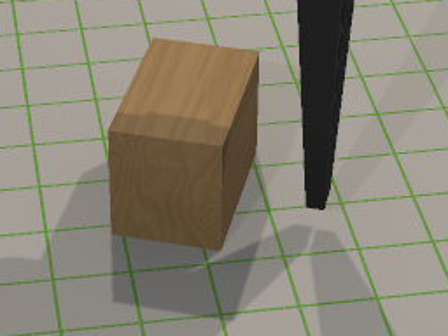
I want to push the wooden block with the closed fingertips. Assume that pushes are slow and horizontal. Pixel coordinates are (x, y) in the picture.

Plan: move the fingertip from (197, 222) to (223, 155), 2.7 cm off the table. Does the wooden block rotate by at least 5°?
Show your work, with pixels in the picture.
In the picture, it goes mostly up.
The center of mass is at (186, 141). Projected to the push's height, it's at (186, 108).
The push's line passes right of the center of mass.
Pushing up, right of the center of mass, turns it counterclockwise.
Answer: Yes.
